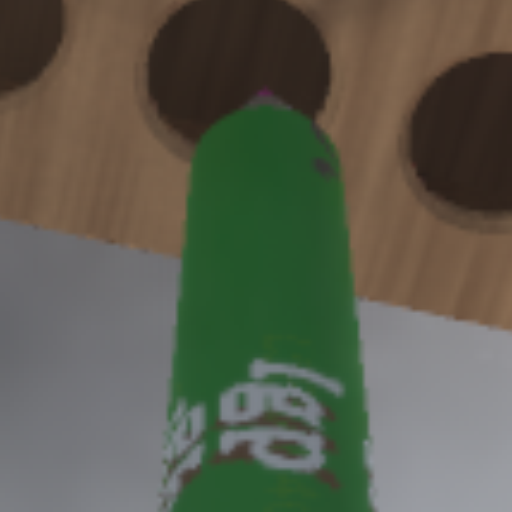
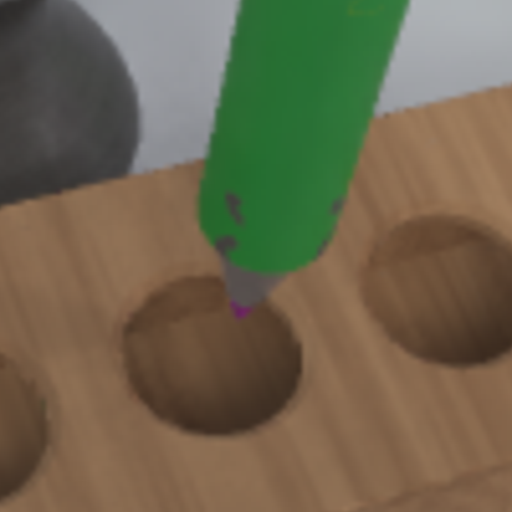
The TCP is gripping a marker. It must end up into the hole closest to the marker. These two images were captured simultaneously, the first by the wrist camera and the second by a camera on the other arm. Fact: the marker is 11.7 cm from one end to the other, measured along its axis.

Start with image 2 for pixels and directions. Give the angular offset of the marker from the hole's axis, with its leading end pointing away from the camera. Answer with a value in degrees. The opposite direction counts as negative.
0
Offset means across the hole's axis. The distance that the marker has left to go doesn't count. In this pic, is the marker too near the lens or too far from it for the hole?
Too far
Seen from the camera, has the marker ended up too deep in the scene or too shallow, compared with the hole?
Too deep
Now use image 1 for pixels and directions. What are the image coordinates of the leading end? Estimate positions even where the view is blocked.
(265, 95)
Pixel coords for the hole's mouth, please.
(238, 80)
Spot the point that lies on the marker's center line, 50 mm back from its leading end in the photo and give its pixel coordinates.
(266, 304)
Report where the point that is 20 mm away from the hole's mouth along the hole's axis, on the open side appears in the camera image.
(237, 146)
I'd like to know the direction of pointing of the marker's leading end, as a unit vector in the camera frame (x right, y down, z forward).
[0.02, -0.46, 0.89]
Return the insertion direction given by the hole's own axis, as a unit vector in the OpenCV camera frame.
[0.02, -0.46, 0.89]
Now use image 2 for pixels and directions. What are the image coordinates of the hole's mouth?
(214, 348)
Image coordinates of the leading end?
(239, 313)
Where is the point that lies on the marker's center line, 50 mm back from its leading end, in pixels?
(305, 67)
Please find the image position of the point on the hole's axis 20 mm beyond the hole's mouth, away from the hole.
(235, 263)
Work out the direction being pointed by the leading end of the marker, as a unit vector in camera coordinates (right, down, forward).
[-0.18, 0.44, 0.88]
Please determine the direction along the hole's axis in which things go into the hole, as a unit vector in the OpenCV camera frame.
[-0.18, 0.44, 0.88]
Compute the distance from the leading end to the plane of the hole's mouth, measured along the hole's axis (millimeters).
5.5 mm
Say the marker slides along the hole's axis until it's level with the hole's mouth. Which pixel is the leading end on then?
(233, 335)
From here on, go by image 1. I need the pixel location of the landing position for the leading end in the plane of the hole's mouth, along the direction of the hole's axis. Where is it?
(264, 78)
